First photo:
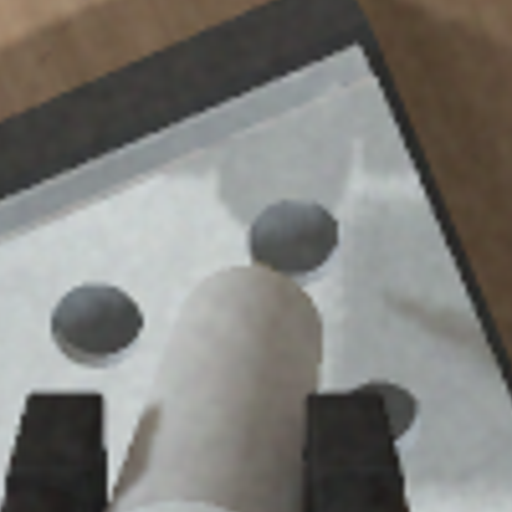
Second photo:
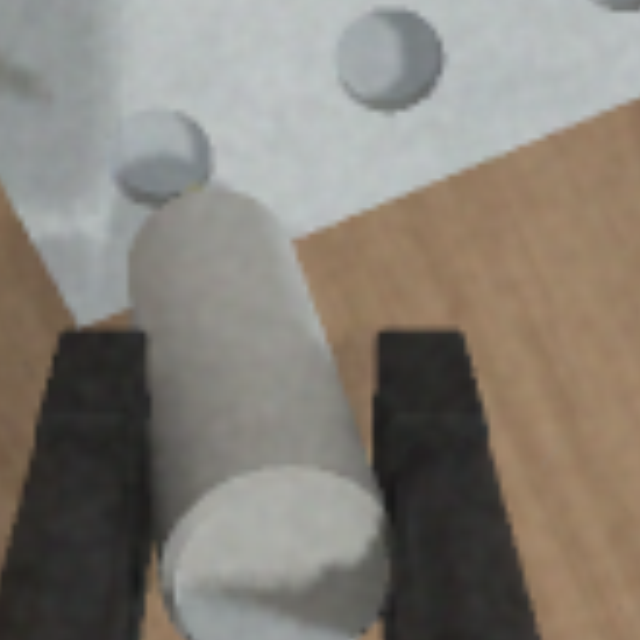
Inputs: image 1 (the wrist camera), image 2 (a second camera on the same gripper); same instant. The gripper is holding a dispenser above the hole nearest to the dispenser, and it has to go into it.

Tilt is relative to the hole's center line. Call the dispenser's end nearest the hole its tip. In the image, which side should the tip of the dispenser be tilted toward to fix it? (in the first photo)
Left
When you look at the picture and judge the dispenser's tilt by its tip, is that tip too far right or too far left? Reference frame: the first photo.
The tip is too far right.
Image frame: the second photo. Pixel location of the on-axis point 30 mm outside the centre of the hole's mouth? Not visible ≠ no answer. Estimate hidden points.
(142, 255)
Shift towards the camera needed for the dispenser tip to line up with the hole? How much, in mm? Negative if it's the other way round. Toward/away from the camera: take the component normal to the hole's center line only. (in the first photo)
-0.8
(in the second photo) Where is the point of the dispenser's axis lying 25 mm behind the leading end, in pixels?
(214, 281)
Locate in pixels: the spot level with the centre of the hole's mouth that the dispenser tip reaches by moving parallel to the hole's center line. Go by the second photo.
(197, 159)
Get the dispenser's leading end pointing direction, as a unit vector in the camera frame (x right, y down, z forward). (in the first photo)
[0.13, -0.31, 0.94]
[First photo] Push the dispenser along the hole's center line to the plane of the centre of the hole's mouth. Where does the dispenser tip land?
(261, 242)
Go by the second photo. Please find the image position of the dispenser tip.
(194, 193)
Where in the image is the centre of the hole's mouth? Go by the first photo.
(294, 243)
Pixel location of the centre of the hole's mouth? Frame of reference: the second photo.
(159, 158)
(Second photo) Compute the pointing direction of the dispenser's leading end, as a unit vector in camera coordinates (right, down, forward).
[-0.13, -0.33, 0.94]
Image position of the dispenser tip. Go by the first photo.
(264, 271)
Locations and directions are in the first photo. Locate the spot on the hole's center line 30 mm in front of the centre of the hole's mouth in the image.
(310, 326)
